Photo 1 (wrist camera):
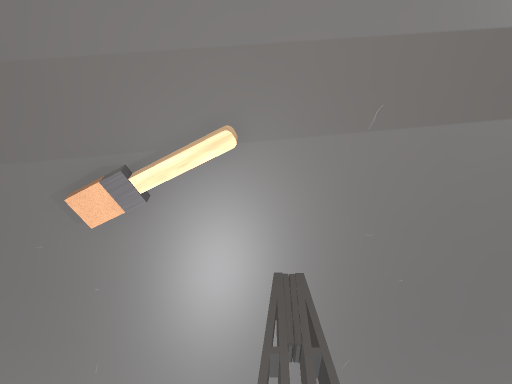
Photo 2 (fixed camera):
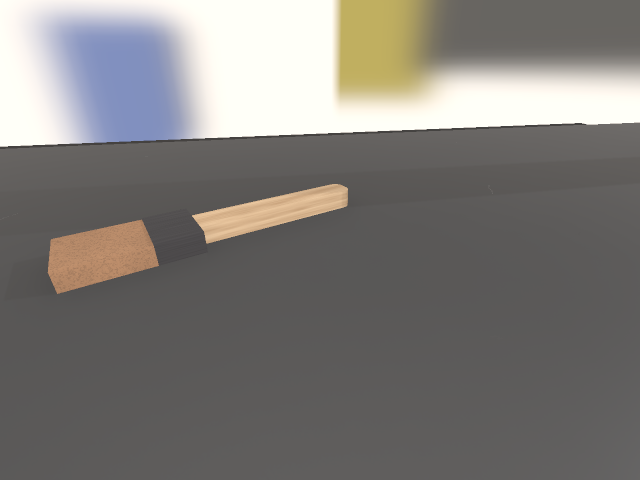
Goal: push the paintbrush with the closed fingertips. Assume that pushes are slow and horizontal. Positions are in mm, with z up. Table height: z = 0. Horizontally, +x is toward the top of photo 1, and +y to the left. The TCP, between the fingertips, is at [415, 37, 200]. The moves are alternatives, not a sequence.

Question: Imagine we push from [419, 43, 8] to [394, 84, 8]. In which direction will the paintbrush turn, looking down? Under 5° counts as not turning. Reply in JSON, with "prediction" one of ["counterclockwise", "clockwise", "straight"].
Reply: {"prediction": "straight"}

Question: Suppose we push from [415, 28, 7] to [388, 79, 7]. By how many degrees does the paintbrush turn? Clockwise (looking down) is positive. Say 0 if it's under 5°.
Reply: 0

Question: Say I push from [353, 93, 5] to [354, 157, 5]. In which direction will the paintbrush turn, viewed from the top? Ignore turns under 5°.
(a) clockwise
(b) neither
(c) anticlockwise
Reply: c

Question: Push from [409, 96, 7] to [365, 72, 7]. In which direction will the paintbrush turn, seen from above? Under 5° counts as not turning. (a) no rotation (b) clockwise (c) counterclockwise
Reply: b

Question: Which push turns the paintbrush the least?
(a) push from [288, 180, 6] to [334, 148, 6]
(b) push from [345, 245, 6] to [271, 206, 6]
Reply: (a)

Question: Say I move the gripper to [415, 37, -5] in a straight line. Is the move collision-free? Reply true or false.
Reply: false

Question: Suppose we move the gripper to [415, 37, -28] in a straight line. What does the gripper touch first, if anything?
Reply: The table
